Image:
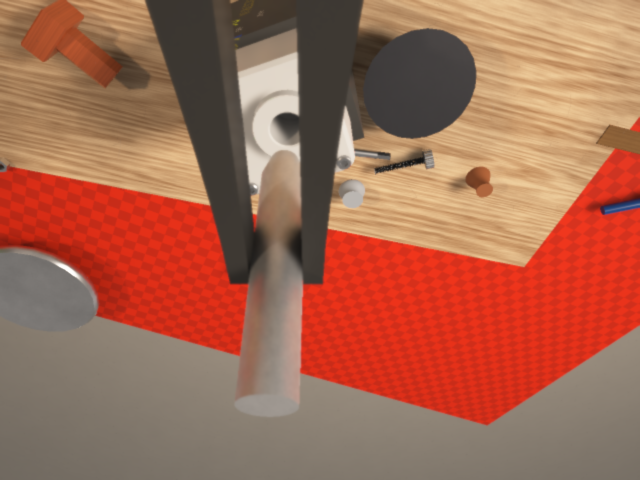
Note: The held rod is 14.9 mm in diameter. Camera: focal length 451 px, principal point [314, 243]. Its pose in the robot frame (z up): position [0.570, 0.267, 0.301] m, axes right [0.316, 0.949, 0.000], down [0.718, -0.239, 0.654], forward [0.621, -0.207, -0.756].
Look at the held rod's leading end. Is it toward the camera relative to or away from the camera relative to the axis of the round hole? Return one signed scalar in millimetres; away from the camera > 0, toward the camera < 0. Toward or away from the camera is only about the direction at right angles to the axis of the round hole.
-7
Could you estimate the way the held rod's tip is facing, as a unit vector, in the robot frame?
[-0.16, 0.06, -0.98]
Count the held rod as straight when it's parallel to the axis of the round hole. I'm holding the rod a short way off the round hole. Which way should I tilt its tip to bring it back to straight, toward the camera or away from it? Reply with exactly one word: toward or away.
away
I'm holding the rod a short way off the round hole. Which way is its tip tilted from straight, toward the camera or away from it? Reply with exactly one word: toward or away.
toward
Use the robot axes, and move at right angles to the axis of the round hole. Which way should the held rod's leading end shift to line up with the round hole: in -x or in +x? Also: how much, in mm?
+x, 6 mm
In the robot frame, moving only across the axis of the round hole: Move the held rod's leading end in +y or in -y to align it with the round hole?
-y
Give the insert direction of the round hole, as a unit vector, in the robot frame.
[0.00, 0.00, -1.00]
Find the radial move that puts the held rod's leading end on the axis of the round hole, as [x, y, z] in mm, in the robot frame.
[6.2, -3.0, 0.0]
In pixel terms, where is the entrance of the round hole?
[287, 130]
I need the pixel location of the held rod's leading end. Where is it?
[284, 160]
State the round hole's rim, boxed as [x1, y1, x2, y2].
[269, 113, 305, 146]
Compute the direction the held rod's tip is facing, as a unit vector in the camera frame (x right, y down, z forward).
[0.01, -0.78, 0.63]
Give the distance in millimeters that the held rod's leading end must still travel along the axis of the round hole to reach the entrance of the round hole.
36 mm
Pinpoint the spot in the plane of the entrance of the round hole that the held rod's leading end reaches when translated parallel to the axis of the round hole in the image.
[289, 115]
